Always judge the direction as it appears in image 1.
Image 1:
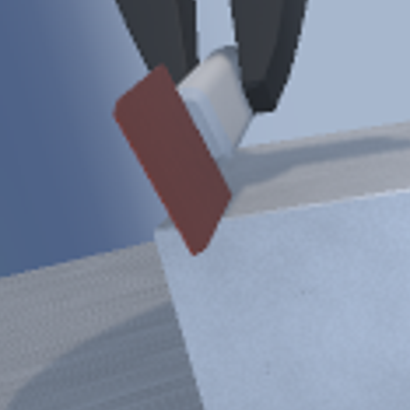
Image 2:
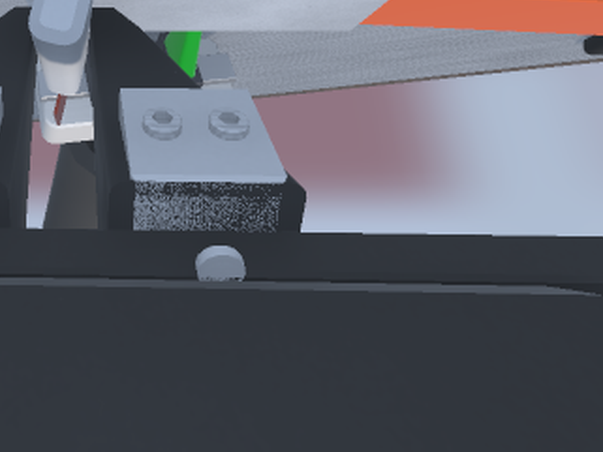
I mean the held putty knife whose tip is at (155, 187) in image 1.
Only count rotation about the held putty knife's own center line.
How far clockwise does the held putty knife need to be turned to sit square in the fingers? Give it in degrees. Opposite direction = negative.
+13.7
